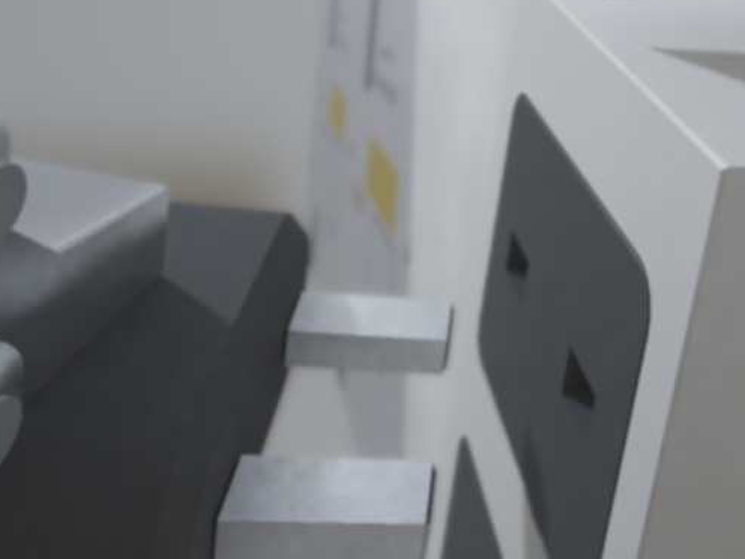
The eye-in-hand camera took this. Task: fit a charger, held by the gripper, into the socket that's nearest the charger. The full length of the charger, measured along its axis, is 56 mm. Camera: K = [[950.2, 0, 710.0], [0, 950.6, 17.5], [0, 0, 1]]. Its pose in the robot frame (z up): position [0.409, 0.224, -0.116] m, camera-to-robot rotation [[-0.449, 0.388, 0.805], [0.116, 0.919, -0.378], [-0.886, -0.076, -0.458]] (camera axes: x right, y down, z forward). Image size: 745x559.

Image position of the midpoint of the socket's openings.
[544, 324]

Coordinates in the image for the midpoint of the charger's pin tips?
[442, 414]

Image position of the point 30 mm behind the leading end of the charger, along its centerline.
[66, 397]

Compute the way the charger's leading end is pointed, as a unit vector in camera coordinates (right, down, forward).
[0.96, 0.14, 0.24]

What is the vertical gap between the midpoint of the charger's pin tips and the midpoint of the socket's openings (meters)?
0.0101 m

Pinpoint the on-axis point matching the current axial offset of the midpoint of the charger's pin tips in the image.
[439, 332]

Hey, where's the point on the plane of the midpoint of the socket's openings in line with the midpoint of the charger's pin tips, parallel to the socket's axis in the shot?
[551, 402]

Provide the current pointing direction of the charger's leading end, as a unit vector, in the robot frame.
[-0.18, 0.15, -0.97]

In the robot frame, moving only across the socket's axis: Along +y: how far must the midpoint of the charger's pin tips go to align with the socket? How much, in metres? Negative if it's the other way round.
-0.0072

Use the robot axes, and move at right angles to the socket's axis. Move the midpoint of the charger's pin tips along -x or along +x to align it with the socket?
+x

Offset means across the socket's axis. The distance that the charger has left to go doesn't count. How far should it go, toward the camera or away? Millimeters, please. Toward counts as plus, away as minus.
-1.6 mm

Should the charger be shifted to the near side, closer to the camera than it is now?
No

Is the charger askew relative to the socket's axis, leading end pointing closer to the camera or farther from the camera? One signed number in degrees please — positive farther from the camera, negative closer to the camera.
-11

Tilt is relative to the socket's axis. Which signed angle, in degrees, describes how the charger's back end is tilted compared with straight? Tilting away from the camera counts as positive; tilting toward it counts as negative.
+11°

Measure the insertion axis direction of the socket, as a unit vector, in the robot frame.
[0.00, 0.00, -1.00]

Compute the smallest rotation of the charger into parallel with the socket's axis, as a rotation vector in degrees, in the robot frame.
[-9, -11, 0]

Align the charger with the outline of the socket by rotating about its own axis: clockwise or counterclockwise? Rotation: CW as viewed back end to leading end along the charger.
Counterclockwise

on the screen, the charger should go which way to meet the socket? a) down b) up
b

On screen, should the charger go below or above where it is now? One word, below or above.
above
